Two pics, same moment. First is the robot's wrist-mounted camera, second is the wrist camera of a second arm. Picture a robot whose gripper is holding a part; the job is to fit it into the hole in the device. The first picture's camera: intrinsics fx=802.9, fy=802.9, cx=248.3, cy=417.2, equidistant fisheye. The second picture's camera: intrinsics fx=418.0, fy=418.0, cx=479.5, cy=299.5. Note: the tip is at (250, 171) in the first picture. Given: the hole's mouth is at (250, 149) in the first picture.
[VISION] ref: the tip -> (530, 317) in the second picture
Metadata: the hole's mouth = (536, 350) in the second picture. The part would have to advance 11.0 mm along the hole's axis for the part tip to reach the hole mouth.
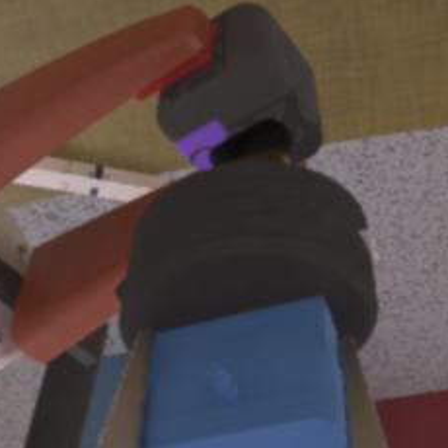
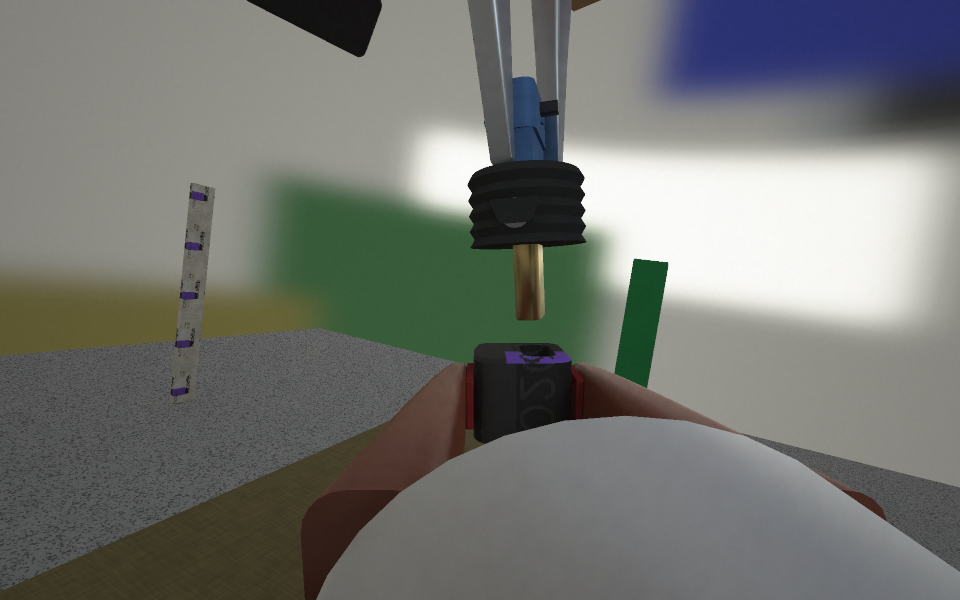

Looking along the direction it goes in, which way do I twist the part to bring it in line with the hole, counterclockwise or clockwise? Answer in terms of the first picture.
Twist it 15° counterclockwise.
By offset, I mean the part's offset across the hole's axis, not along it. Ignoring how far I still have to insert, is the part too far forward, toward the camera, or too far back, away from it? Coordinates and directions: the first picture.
It's too far forward.
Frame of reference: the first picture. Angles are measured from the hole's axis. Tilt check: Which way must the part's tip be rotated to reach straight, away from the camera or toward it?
The tip must be rotated 2° toward the camera.
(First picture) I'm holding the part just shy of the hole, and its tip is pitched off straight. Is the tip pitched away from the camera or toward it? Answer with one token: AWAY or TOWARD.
AWAY
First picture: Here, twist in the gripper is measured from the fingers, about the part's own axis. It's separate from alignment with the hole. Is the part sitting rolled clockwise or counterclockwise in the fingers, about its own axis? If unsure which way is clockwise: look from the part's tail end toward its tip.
counterclockwise
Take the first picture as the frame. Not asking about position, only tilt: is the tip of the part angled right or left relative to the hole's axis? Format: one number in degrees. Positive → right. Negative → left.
1
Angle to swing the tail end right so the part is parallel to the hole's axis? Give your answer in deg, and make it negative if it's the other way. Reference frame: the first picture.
1
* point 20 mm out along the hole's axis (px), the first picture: (252, 207)
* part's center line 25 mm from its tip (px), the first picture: (248, 250)
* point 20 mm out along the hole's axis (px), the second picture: (537, 290)
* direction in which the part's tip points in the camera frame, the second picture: [0.05, 1.00, 0.08]
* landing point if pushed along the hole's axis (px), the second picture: (530, 349)
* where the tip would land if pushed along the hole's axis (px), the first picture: (250, 141)
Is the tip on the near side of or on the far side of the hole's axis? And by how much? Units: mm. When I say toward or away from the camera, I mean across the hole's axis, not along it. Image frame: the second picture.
0.9 mm to the far side
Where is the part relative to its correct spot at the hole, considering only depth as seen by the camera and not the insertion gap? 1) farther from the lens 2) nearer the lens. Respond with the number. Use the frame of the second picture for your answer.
1
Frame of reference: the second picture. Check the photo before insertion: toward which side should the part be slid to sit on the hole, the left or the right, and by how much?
The right, 2.0 mm
